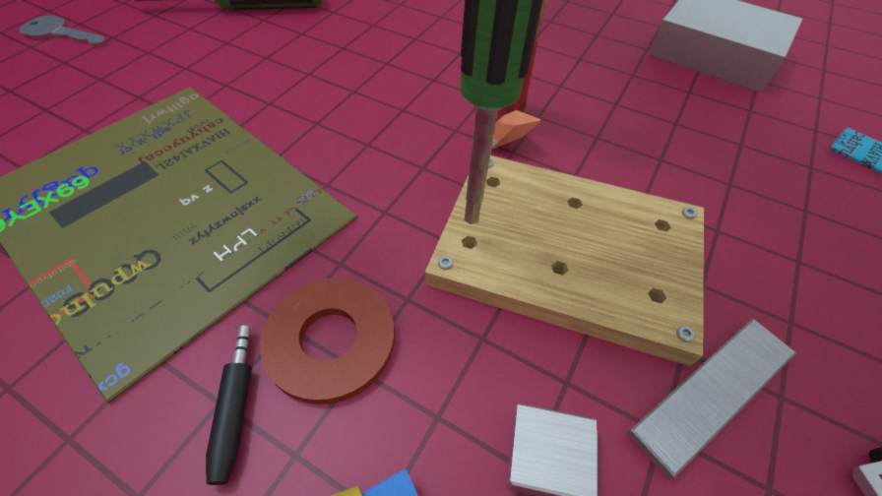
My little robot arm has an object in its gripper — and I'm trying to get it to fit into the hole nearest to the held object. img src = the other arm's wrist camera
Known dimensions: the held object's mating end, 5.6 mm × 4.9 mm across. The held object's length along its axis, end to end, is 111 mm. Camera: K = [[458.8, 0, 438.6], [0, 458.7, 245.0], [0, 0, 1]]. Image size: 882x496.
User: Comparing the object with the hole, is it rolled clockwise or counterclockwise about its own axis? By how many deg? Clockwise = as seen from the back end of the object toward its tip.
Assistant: 19 degrees clockwise
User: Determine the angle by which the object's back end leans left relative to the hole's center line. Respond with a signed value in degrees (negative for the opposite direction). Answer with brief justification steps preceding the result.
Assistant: Tip at [471, 219]
50 mm back along its center line: [489, 90]
If it were straight, that would be at [484, 92]
The difference has a component of 4.5 px right
At about 3.92 px/mm, that's 4.5 / 3.92 = 1.1 mm
Its back end leans asin(1.1 / 50) = 1° that way, so its tip points left
Final answer: -1
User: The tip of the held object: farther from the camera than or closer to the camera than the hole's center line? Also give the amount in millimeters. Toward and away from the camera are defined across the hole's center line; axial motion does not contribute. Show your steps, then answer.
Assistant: Tip at [471, 219], hole at [469, 242]
Gap along the axis ≈ 11.3 mm
Pushed straight in, it lands at [469, 239]
Its miss has a component of 3.0 px farther from the camera
Scale that way ≈ 2.19 px/mm
Offset = 3.0 / 2.19 = 1.4 mm
Final answer: 1.4 mm farther
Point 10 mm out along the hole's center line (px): [471, 224]
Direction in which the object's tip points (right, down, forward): [-0.04, 0.61, 0.79]
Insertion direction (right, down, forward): [-0.01, 0.60, 0.80]
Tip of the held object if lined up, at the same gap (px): [471, 222]
